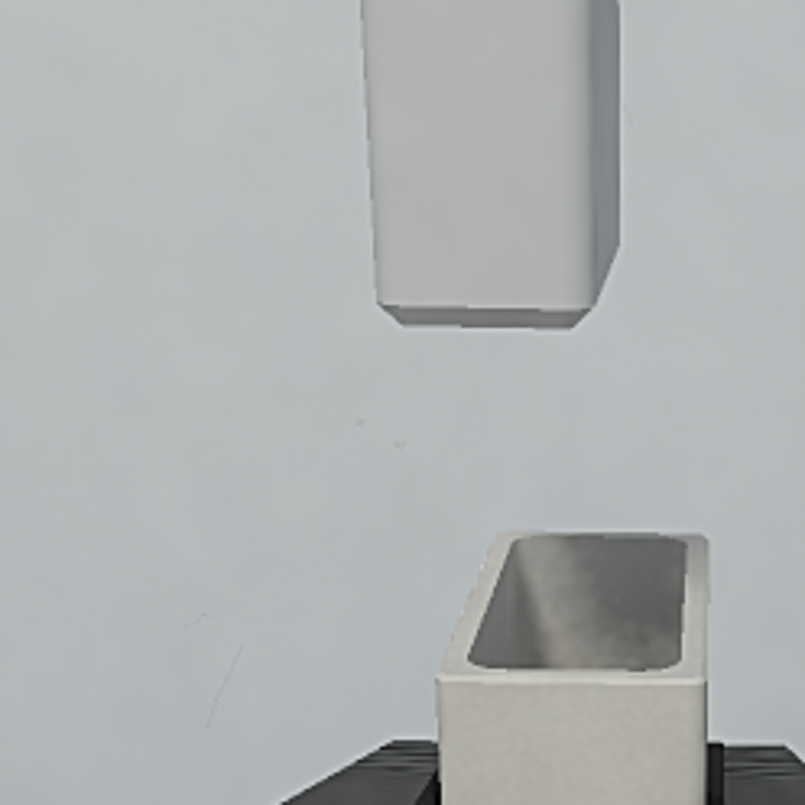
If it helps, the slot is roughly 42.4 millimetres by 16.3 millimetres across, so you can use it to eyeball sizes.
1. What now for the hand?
Shift the held remote 5 mm to the right and 8 mm away from the viewer. Then guide it straight in.
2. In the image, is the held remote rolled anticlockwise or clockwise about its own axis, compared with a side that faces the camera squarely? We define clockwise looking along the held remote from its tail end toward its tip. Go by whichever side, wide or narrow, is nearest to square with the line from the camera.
clockwise
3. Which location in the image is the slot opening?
[588, 595]
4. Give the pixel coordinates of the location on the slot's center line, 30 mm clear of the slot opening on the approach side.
[582, 220]
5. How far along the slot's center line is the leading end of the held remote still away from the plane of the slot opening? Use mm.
26 mm
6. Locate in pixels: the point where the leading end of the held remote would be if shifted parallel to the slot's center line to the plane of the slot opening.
[522, 623]
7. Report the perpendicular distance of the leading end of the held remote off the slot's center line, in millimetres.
10 mm
